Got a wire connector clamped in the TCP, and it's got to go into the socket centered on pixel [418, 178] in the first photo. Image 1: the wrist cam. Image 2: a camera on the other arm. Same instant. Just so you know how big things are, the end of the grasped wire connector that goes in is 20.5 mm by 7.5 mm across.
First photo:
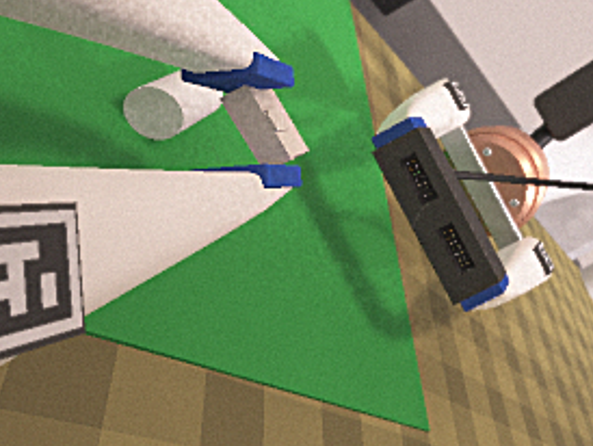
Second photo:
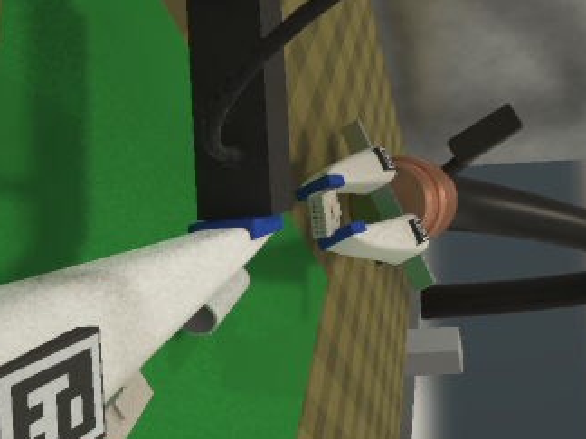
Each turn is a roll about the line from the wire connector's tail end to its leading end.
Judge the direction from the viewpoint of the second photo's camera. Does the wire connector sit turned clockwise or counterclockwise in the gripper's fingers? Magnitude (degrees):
Clockwise, 23°

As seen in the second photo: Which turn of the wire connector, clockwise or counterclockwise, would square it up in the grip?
Counterclockwise

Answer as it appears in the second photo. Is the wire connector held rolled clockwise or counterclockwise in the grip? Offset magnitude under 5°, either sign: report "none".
Clockwise

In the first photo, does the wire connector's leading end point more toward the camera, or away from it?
Away

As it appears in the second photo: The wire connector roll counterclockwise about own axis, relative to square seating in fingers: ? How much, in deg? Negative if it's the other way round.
-23
